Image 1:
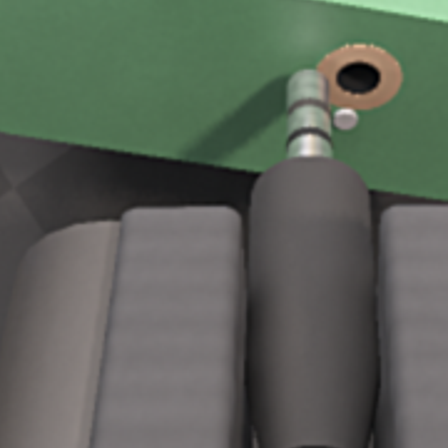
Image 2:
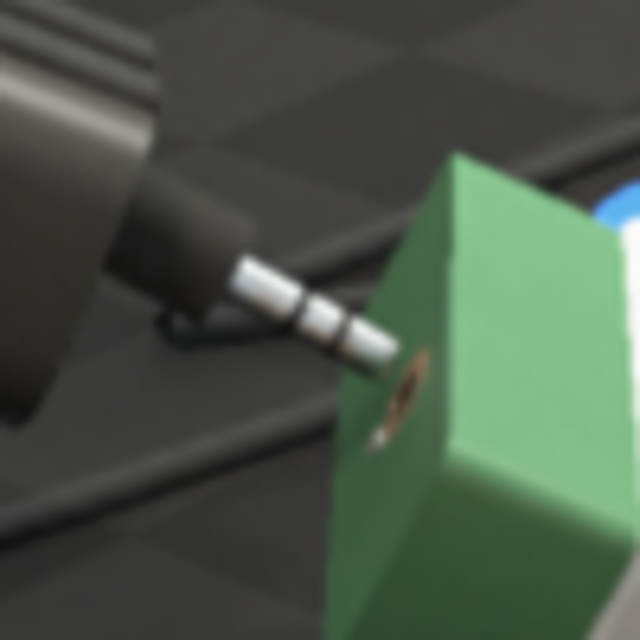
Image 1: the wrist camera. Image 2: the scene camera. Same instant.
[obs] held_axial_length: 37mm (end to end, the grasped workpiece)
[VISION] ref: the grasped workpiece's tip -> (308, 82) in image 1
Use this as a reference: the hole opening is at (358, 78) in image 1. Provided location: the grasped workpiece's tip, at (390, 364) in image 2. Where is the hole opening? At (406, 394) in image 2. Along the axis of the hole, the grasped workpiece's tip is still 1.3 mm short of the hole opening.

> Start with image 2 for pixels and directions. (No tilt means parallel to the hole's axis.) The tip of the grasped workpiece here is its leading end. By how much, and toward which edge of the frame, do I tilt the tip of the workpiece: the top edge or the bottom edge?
5° toward the top edge
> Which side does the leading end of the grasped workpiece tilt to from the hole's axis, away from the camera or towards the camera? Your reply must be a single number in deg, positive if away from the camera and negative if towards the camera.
1
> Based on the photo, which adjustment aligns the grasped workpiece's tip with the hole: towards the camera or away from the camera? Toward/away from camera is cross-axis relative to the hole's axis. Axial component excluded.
Towards
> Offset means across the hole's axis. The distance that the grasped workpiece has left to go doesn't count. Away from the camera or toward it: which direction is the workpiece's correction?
Toward the camera.
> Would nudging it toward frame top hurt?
Yes
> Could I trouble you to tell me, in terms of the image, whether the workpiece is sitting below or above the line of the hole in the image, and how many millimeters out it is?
Above, 2 mm
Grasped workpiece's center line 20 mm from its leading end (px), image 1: (311, 261)
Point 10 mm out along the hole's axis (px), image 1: (363, 166)
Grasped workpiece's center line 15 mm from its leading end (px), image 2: (213, 267)
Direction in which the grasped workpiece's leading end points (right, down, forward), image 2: [0.84, 0.48, 0.26]
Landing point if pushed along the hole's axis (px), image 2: (405, 371)
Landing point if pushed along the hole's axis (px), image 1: (308, 72)
